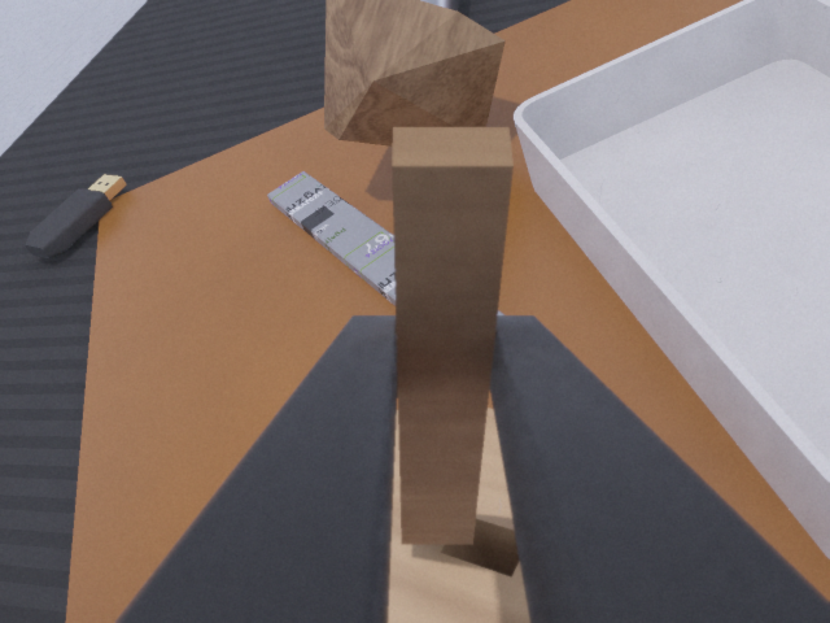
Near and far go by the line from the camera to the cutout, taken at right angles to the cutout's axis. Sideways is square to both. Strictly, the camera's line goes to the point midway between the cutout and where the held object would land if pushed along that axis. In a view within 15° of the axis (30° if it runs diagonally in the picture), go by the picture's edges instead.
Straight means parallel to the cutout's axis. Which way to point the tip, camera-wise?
Toward the camera.

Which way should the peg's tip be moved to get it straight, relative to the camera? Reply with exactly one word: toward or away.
toward

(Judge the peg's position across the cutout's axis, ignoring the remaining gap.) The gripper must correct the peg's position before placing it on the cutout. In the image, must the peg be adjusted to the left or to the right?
To the right

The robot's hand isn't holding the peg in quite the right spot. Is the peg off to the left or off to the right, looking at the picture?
It's off to the left.

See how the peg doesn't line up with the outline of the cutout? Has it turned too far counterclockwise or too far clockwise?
counterclockwise

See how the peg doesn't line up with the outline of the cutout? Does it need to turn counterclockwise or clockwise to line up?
clockwise

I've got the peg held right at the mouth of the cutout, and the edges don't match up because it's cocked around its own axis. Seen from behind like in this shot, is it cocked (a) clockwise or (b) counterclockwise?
b

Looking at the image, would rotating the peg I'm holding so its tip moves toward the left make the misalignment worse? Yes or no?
Yes

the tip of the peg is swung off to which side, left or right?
left

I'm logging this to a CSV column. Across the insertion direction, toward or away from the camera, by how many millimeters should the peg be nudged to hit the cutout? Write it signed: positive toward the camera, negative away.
6.7

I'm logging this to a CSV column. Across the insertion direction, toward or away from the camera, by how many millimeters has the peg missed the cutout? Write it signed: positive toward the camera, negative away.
-6.7

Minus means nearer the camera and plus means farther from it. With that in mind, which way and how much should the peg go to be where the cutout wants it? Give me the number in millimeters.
-6.7 mm
